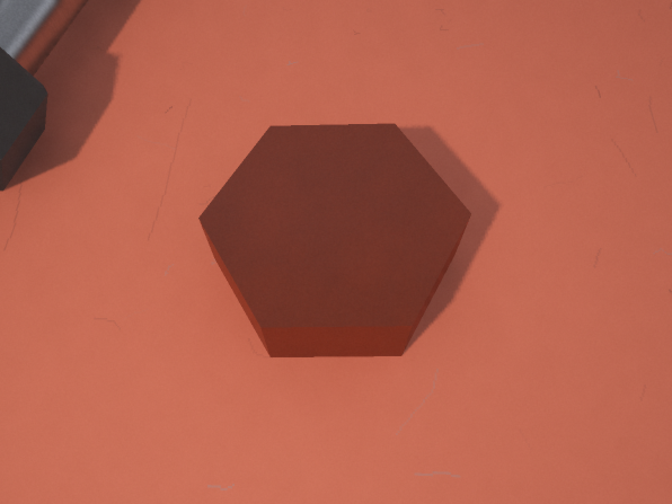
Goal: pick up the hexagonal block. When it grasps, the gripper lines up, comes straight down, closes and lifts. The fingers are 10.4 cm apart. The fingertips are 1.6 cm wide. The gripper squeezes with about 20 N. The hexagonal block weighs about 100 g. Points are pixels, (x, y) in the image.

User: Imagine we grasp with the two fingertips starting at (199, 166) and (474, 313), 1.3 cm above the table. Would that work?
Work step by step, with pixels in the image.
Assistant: Way in: clear.
The fingers overlap it by 1.3 cm from their tips.
Width at the pads: 7.0 cm
Once gripped, the pads press on it head-on.
Weight: about 100 g
Center of mass: (334, 237), 0.0 cm horizontally from the middle of where it's gripped
The pads can hold that.
Answer: Yes
